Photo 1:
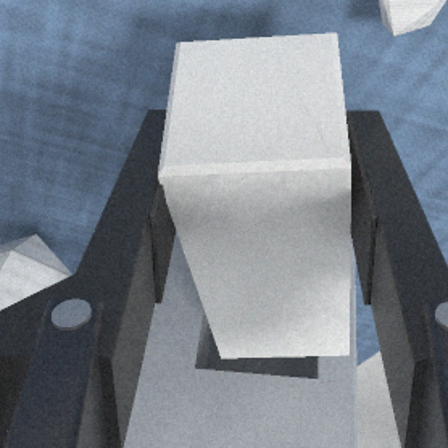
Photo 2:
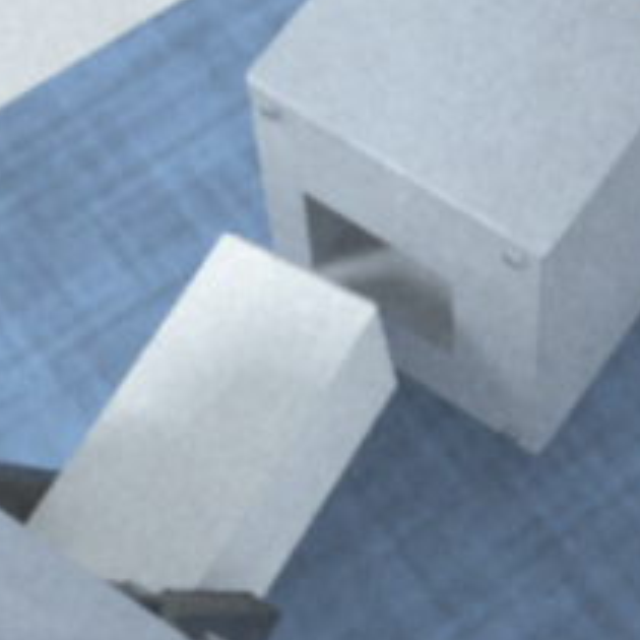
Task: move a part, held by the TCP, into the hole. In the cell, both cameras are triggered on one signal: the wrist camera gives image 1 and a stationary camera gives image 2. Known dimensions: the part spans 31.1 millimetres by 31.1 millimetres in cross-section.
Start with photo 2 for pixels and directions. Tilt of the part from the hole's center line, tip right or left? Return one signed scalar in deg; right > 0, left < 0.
-5
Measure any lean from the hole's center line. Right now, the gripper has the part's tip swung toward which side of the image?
Left
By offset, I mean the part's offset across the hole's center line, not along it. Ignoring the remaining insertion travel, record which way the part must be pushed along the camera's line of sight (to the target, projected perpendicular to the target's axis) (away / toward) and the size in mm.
Toward, 1.9 mm
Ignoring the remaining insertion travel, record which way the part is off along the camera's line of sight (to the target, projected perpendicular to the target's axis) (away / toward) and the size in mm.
Away, 1.9 mm
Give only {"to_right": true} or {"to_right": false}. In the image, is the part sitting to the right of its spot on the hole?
{"to_right": false}
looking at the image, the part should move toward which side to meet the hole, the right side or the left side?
the right side
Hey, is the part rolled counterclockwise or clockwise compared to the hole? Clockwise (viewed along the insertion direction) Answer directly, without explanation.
counterclockwise
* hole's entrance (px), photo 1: (261, 312)
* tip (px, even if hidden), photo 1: (284, 297)
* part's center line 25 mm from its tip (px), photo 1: (277, 249)
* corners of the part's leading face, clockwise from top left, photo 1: (231, 249), (335, 245), (343, 352), (226, 355)
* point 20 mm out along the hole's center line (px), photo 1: (259, 280)
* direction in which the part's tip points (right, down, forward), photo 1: [0.10, 0.70, 0.71]
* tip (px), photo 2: (315, 305)
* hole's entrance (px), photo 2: (380, 276)
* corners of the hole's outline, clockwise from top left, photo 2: (302, 190), (452, 282), (454, 358), (312, 270)
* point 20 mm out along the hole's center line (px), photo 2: (314, 361)
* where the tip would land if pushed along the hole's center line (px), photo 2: (351, 259)
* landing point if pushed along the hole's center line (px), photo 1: (283, 314)
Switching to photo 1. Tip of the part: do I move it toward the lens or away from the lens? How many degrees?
Away from the lens, 2°
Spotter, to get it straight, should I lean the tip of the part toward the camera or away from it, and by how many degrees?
Away from the camera, 2°
